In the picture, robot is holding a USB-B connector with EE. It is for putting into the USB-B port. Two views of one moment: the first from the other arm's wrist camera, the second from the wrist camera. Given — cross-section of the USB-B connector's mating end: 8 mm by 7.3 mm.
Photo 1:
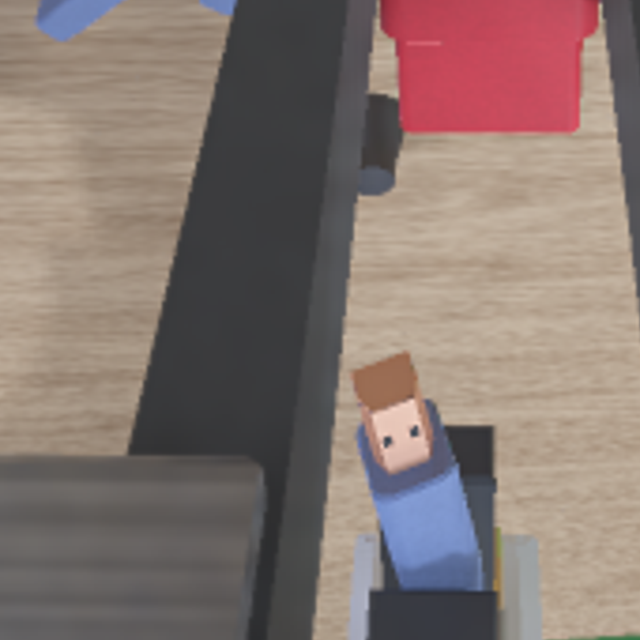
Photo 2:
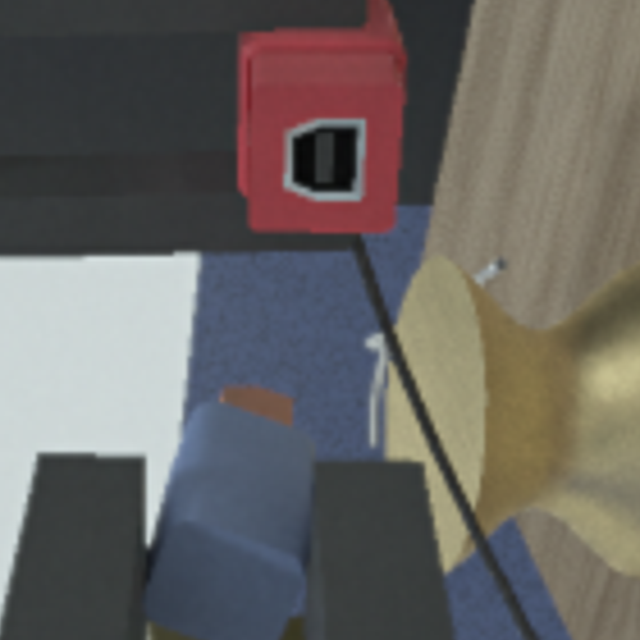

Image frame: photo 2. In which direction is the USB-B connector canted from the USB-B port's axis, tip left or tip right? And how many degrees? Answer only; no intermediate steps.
3° right
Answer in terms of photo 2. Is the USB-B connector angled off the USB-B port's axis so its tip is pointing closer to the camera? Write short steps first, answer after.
Tip at [248, 419]
30 mm back along its center line: [229, 542]
If it were straight, that would be at [248, 588]
The difference has a component of 43.7 px closer to the camera
At about 9.19 px/mm, that's 43.7 / 9.19 = 4.8 mm
Its rear end leans asin(4.8 / 30) = 9° that way, so its tip points farther from the camera
Answer: No
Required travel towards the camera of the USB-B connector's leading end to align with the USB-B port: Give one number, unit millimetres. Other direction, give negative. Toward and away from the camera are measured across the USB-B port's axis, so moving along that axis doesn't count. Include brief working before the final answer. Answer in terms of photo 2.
Photo 2: tip at [248, 419], USB-B port at [324, 159]
Photo 1: tip at [385, 382], USB-B port at [489, 74]
Let g be the gap along the axis, d the offset away from photo 2's camera, and s the offset to the right in photo 2
s ≈ -10.3 mm
In photo 2 it looks 25.7 mm out along the axis: 0.35 g + 0.93 d + 0.07 s = 25.7
In photo 1 it looks 37.8 mm out along the axis: 0.75 g - 0.05 d - 0.66 s = 37.8
Solving: g = 42.2 mm, d = 12.5 mm
Answer: 12.5
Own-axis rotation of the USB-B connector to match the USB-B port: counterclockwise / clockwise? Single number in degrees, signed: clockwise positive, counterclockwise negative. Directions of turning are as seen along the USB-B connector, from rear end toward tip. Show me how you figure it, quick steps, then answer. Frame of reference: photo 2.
Across its tip, its midline runs from [216, 408] to [280, 431]
Matched to the USB-B port, that would run from [214, 418] to [283, 420]
So it's rolled about 19° clockwise
Answer: -19
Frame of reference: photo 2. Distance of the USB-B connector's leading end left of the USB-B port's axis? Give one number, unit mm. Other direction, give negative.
10.3
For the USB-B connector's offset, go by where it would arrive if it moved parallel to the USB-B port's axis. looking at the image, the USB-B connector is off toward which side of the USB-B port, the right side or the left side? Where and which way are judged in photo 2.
the left side
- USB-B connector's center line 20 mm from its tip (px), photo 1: [415, 484]
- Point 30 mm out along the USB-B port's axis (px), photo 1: [491, 255]
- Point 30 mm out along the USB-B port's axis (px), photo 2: [336, 257]
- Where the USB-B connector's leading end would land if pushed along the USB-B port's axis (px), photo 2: [248, 257]
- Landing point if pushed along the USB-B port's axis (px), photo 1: [365, 132]
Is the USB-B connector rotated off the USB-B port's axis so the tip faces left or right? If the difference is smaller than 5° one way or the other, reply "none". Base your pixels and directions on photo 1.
Left
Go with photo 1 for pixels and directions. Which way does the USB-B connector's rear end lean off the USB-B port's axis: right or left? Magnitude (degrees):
9° right
